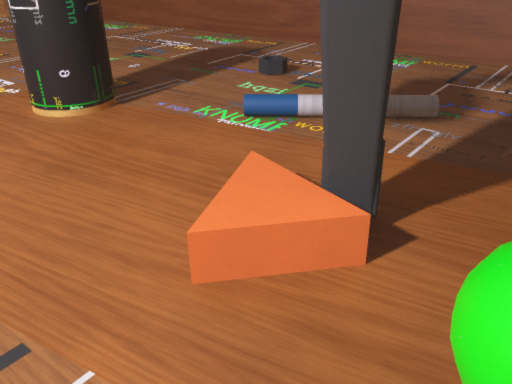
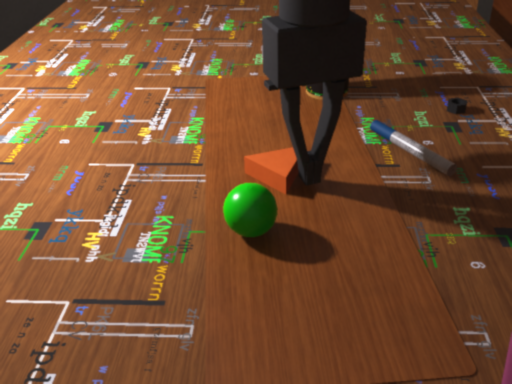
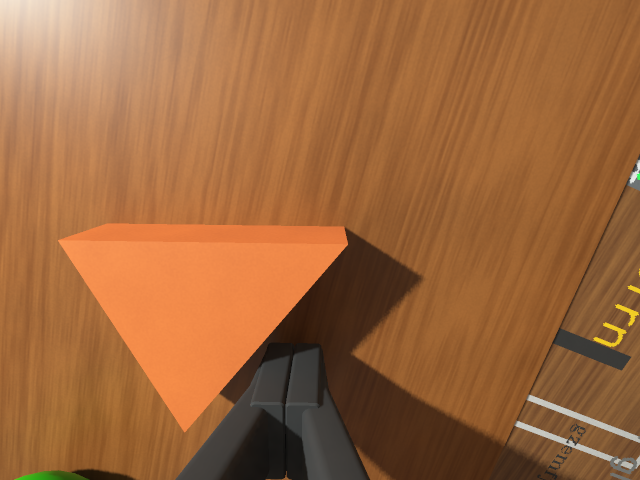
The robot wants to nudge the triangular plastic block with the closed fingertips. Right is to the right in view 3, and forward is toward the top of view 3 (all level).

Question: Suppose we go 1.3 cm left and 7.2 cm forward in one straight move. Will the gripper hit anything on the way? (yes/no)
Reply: yes
